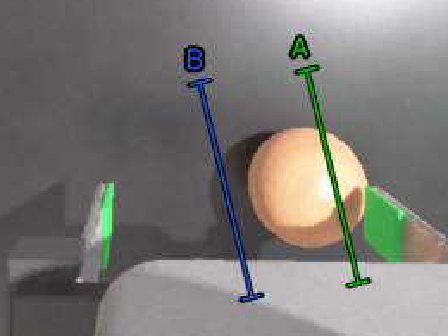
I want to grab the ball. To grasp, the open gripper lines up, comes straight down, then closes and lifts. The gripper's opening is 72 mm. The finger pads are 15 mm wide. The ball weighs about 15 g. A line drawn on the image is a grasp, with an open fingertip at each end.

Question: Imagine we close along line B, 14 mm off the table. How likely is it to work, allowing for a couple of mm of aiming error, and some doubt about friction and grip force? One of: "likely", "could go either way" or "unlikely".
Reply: unlikely
